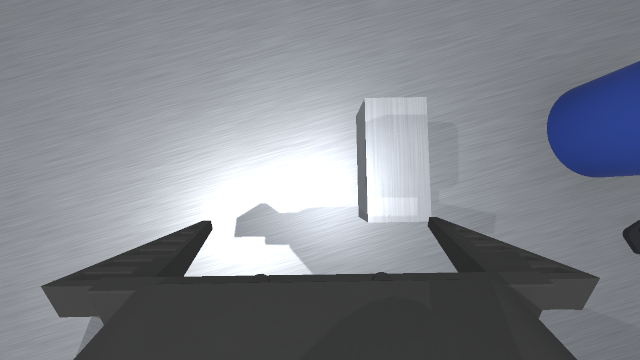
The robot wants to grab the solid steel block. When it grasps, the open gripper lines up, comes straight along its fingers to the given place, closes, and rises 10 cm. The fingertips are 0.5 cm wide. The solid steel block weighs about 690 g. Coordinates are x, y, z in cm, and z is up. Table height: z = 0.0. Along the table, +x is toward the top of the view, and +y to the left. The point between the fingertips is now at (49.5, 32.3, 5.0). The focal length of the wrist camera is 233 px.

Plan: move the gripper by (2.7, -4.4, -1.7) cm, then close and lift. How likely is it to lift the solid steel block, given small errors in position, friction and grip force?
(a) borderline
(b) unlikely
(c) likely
a
